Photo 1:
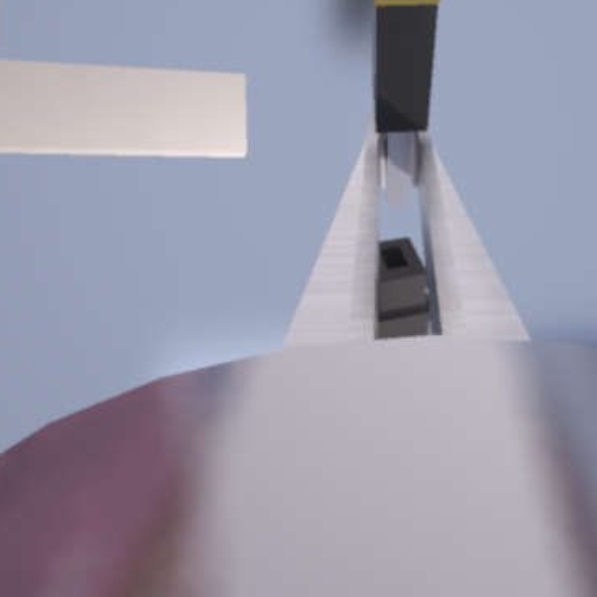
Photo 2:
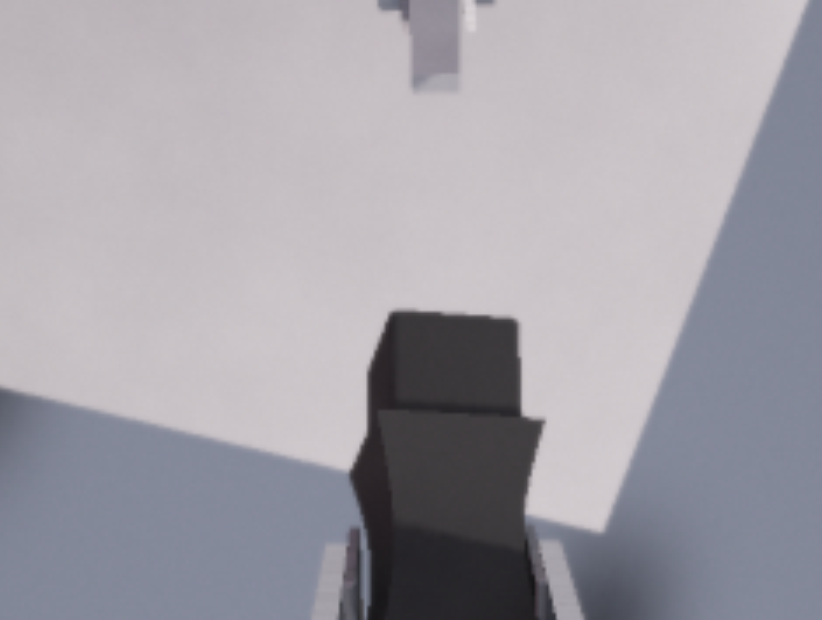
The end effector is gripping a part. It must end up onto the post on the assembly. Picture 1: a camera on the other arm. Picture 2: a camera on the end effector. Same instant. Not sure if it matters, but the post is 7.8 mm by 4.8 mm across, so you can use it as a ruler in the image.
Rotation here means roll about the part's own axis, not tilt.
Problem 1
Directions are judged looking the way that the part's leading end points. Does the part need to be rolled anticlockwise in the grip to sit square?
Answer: Yes

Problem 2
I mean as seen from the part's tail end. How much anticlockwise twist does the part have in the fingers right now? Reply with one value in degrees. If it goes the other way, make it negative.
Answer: -11.0

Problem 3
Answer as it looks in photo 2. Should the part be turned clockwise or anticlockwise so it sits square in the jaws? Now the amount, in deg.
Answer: 11.0° anticlockwise

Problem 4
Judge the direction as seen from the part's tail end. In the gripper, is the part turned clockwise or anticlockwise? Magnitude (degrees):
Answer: 11.0° clockwise

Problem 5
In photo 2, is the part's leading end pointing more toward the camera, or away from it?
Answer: Away
